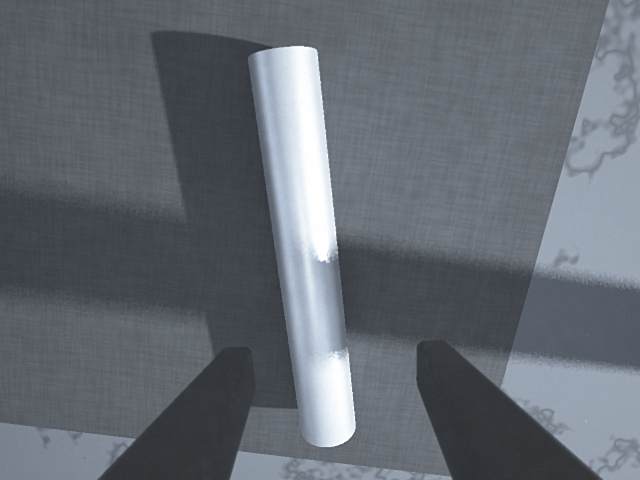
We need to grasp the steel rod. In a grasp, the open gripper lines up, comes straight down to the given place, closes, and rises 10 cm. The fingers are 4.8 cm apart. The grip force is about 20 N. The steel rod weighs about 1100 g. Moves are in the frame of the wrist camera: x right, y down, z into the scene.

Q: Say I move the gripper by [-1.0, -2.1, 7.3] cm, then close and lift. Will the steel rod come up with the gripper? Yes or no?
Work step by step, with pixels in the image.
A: Open fingertips: [258, 275] and [359, 271]
Their height above the table: 2.6 cm
Way in: clear.
The fingers overlap it by 0.4 cm from their tips.
They meet a corner or a slope.
That's too steep for friction to hold.
Answer: No

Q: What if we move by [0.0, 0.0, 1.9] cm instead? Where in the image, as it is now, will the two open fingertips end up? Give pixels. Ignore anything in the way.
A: [262, 351] and [403, 346]

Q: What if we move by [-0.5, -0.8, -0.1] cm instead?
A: [234, 341] and [398, 336]

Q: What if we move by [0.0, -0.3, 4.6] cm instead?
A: [272, 325] and [389, 321]

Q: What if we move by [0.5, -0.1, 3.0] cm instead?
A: [281, 340] and [411, 336]
